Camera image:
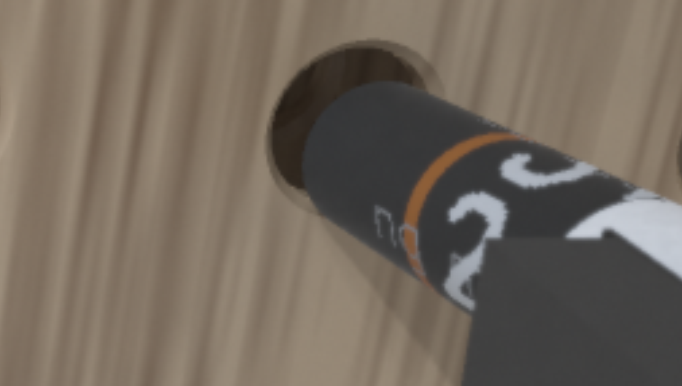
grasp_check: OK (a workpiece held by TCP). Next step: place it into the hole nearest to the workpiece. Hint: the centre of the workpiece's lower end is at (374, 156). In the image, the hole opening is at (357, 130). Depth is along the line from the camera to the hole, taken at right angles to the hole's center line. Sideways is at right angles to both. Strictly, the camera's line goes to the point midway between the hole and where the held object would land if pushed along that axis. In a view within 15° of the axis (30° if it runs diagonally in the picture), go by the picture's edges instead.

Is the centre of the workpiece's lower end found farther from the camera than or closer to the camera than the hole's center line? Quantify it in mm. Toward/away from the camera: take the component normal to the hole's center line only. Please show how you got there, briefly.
Leading end at (374, 156), hole at (357, 130)
Gap along the axis ≈ 2.6 mm
Pushed straight in, it lands at (359, 145)
Its miss has a component of 10.2 px farther from the camera
Scale that way ≈ 9.37 px/mm
Offset = 10.2 / 9.37 = 1.1 mm
=> 1.1 mm farther
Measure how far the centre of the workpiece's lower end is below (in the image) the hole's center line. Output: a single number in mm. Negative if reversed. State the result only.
1.0
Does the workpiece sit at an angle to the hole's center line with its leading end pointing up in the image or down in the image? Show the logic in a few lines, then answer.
Leading end at (374, 156)
10 mm back along its center line: (443, 194)
If it were straight, that would be at (442, 202)
The difference has a component of 7.6 px up in the image
At about 12.17 px/mm, that's 7.6 / 12.17 = 0.6 mm
Its tail end leans asin(0.6 / 10) = 3° that way, so its leading end points down in the image
=> down
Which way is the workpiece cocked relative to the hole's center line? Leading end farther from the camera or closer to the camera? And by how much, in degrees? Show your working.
Leading end at (374, 156)
10 mm back along its center line: (443, 194)
If it were straight, that would be at (442, 202)
The difference has a component of 4.3 px closer to the camera
At about 10.16 px/mm, that's 4.3 / 10.16 = 0.4 mm
Its tail end leans asin(0.4 / 10) = 2° that way, so its leading end points farther from the camera
=> 2° farther
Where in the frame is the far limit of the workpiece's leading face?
(432, 194)
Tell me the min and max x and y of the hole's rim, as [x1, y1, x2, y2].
[276, 50, 437, 208]
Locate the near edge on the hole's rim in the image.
(296, 88)
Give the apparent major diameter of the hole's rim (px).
173
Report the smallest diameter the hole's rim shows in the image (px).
144
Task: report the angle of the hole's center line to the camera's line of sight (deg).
37
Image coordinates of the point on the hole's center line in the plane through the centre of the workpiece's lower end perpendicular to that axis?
(373, 141)
